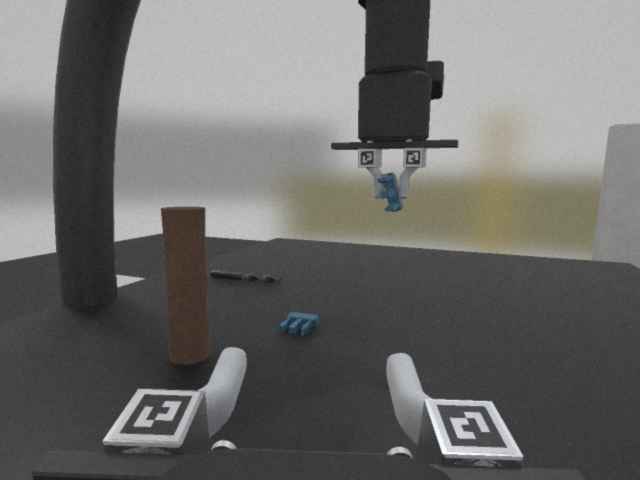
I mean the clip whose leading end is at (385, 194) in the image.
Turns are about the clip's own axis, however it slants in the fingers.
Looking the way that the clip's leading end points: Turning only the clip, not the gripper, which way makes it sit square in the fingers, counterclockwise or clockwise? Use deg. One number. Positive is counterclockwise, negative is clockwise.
17
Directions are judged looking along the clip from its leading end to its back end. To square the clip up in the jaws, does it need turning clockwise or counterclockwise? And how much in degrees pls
Clockwise, 17°
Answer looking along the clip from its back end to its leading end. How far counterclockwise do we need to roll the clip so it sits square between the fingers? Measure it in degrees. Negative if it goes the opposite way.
17
